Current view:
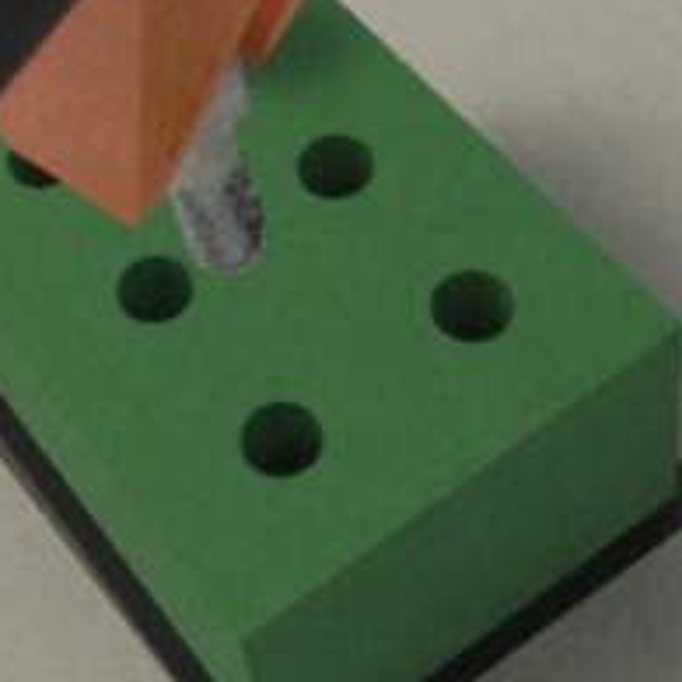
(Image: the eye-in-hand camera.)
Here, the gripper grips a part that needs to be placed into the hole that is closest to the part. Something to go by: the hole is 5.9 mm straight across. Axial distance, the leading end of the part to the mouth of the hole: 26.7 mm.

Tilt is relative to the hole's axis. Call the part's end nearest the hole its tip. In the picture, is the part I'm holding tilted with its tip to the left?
No

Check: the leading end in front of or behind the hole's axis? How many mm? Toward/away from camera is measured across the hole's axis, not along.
0 mm

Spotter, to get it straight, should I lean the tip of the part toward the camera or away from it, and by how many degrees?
Toward the camera, 2°

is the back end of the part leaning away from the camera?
no

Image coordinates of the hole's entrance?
(281, 439)

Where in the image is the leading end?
(227, 238)

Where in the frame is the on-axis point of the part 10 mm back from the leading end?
(197, 154)

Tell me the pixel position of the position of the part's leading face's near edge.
(236, 272)

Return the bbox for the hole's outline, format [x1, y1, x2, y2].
[239, 401, 324, 477]

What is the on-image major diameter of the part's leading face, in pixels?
80 px

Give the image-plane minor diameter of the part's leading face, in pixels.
69 px

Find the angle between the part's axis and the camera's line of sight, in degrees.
30°

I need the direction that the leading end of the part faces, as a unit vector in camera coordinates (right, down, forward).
[0.29, 0.56, 0.78]

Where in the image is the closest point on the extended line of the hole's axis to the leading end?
(228, 238)

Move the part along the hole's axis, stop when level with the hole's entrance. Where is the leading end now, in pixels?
(281, 439)
